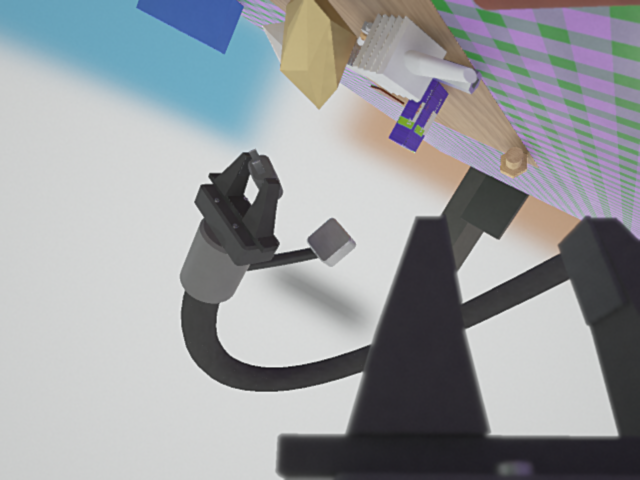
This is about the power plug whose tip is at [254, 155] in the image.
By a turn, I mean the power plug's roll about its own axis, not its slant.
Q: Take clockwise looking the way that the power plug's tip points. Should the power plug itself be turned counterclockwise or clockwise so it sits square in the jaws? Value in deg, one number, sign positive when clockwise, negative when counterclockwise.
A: 16
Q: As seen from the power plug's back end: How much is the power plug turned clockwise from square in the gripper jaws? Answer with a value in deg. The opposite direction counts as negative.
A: -16
